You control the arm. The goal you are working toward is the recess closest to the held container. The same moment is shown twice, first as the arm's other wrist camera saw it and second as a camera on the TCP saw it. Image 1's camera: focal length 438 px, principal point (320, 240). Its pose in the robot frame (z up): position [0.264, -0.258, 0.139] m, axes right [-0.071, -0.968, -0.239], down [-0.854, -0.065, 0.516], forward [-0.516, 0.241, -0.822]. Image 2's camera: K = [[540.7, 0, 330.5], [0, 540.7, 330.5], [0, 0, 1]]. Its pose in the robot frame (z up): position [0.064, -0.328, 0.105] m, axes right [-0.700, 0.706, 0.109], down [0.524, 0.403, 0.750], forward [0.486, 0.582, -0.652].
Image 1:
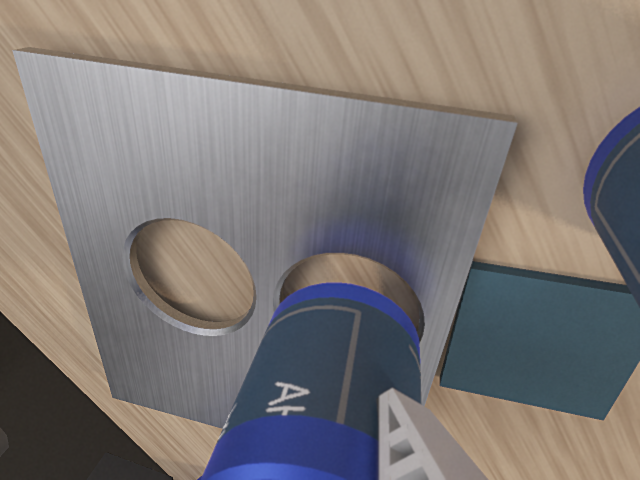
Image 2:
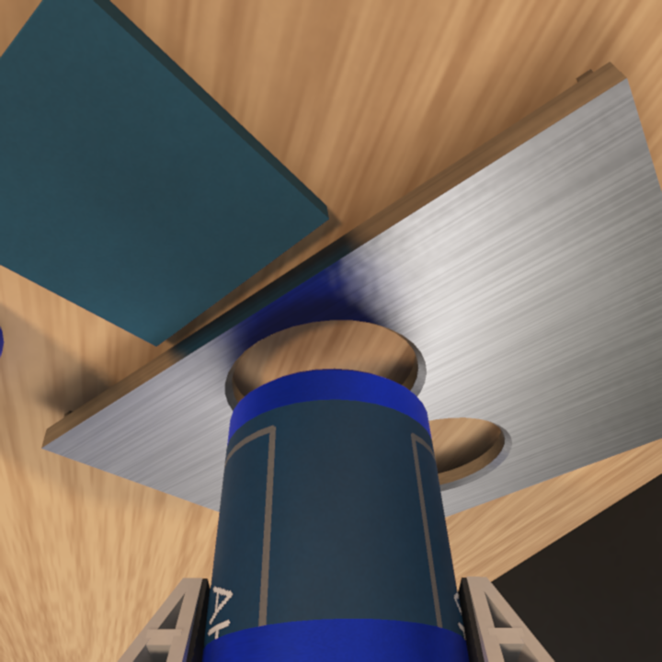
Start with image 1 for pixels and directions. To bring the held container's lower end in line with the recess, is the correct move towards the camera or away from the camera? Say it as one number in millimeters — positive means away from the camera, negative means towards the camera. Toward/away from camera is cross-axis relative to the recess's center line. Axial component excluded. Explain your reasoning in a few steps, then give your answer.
Image 1: leading end at (342, 341), recess at (345, 317)
Image 2: leading end at (329, 423), recess at (327, 388)
Let g be the gap along the axis, d the offset away from image 1's camera, and s the offset to the right in image 1
s ≈ 1.4 mm
In image 1 it looks 8.7 mm out along the axis: 0.68 g + 0.73 d = 8.7
In image 2 it looks 9.7 mm out along the axis: 0.82 g - 0.26 d - 0.51 s = 9.7
Solving: g = 12.7 mm, d = 0.1 mm
Answer: -0.1
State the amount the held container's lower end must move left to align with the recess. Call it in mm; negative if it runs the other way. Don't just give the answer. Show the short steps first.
Leading end at (342, 341), recess at (345, 317)
Gap along the axis ≈ 12.7 mm
Pushed straight in, it lands at (349, 318)
Its miss has a component of 3.7 px right
Scale that way ≈ 2.61 px/mm
Offset = 3.7 / 2.61 = 1.4 mm
Answer: +1.4
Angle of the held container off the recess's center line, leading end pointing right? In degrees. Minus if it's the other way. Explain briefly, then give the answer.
Leading end at (342, 341)
50 mm back along its center line: (317, 470)
If it were straight, that would be at (306, 474)
The difference has a component of 9.4 px right
At about 3.81 px/mm, that's 9.4 / 3.81 = 2.5 mm
Its tail end leans asin(2.5 / 50) = 3° that way, so its leading end points left
Answer: -3
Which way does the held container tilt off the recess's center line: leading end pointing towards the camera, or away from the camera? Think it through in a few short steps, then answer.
If it were straight, the held container would be seen about 46° from end-on
It's seen about 42° from end-on
Its tail end leans 46 - 42 = 4° towards the camera, so its leading end points away from the camera
Answer: Away
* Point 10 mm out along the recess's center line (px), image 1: (340, 335)
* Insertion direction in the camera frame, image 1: [0.24, -0.52, 0.82]
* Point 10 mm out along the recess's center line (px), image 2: (330, 417)
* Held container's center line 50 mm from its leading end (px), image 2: (334, 623)
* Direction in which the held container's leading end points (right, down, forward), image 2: [-0.02, -0.75, 0.66]
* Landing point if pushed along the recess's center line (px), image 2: (324, 386)
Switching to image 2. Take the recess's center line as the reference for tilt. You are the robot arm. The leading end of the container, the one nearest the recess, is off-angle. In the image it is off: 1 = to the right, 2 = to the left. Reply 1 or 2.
1
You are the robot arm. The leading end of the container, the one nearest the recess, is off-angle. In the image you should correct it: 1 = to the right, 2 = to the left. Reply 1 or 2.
2
